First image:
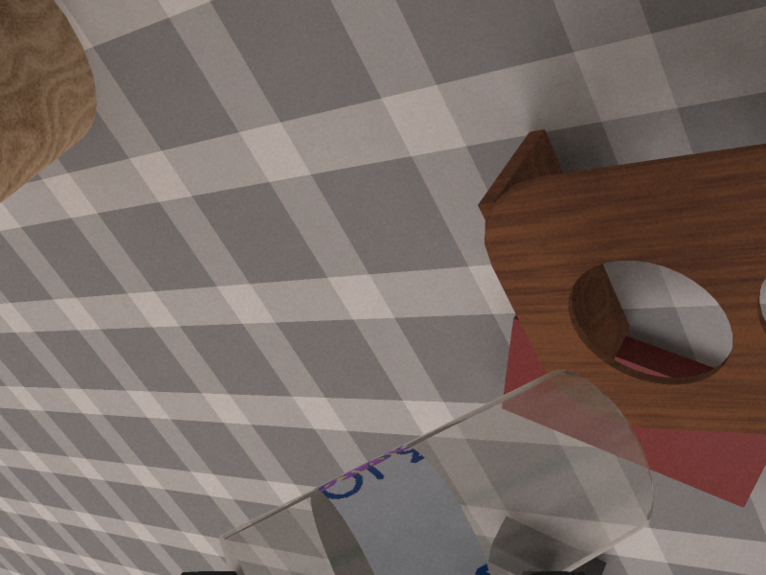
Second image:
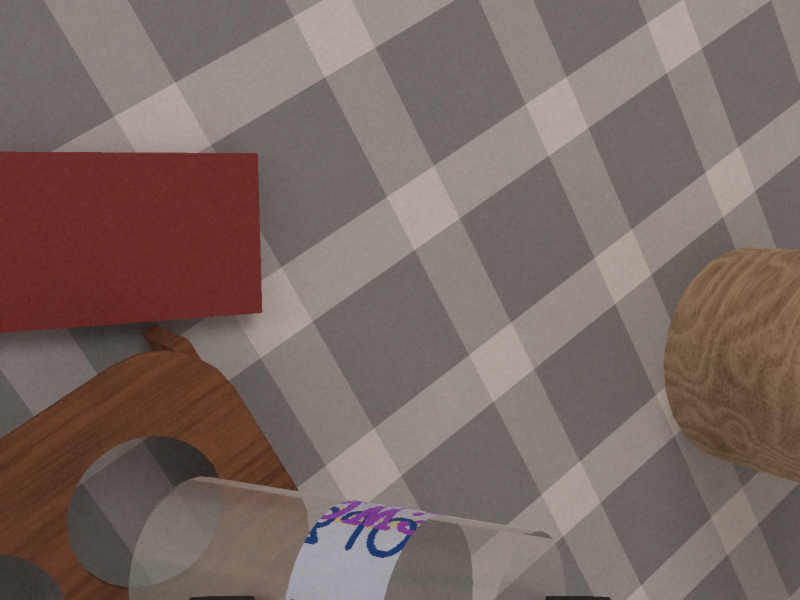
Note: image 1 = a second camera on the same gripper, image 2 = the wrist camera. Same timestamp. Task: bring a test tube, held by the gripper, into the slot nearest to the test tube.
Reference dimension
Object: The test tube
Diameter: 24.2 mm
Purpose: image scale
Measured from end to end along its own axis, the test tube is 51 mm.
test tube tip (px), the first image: (598, 447)
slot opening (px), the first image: (647, 325)
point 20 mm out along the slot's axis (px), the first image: (603, 419)
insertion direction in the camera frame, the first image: [0.48, -0.64, 0.61]
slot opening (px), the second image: (148, 513)
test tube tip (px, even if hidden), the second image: (186, 562)
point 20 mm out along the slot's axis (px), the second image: (183, 552)
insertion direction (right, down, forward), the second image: [-0.48, -0.09, 0.87]
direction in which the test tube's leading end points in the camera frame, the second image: [-0.87, -0.04, 0.49]
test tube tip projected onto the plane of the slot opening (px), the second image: (143, 512)
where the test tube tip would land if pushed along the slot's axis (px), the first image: (652, 328)
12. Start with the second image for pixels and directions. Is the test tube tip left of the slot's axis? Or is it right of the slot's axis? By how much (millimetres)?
left, 0.9 mm
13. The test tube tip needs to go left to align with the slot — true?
no
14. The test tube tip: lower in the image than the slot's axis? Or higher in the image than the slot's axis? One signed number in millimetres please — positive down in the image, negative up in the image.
-0.2
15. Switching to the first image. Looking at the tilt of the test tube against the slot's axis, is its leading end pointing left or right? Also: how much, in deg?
right, 31.7 deg
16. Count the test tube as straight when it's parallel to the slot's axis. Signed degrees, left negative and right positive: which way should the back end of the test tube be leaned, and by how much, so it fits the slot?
+31.7°
